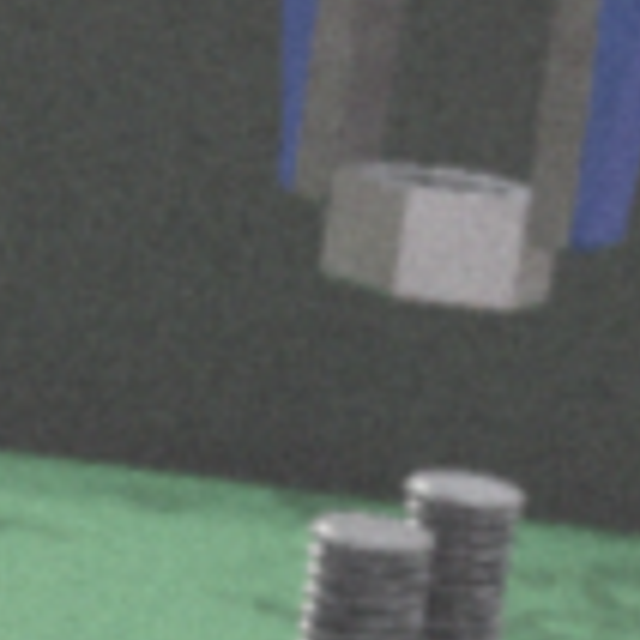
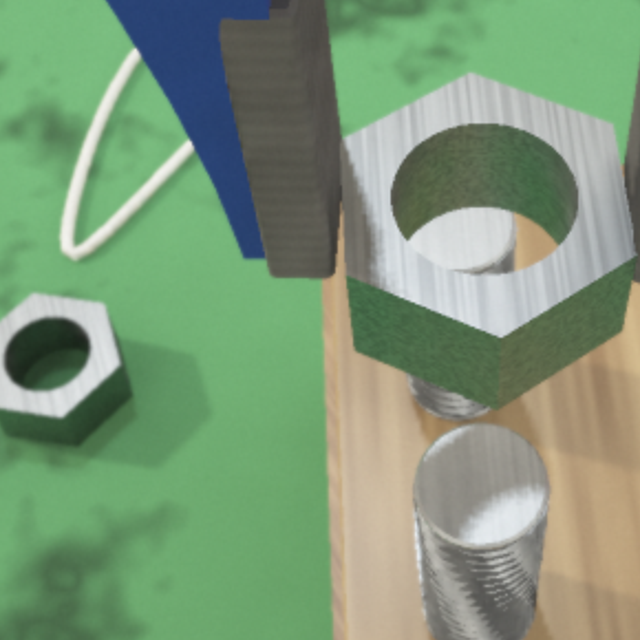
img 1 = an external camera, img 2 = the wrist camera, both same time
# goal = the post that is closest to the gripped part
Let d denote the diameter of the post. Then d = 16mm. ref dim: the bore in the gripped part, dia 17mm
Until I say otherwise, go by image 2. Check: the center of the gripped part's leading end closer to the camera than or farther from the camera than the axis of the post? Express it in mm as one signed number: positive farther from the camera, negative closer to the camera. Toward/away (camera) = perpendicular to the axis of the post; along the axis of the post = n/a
7.9
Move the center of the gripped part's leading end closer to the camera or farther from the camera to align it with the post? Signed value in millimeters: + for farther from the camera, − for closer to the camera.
-7.9
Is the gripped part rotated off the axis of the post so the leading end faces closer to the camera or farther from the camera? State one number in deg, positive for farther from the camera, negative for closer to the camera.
-1
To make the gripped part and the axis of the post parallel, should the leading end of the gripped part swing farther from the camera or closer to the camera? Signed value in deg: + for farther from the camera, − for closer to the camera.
1
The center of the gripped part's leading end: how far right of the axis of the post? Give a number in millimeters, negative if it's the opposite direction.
-0.3
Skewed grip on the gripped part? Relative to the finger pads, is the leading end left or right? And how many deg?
1 deg left
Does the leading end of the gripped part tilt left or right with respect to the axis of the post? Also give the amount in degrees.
1 deg left
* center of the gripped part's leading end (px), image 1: [433, 286]
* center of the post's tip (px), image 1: [373, 528]
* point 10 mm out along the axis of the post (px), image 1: [384, 453]
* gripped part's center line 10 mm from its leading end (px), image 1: [445, 210]
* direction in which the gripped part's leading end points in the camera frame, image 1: [-0.13, 0.98, 0.14]
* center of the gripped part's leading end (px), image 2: [482, 277]
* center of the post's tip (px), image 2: [481, 482]
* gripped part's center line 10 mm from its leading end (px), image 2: [484, 219]
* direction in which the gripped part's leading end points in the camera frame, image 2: [-0.03, 0.57, 0.82]
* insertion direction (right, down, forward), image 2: [-0.02, 0.57, 0.82]
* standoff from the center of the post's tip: 31.2 mm
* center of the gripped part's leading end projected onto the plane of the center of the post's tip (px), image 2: [480, 419]
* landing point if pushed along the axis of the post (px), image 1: [399, 519]
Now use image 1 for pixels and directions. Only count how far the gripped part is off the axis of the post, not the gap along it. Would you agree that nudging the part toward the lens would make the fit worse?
No
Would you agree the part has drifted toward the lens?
No
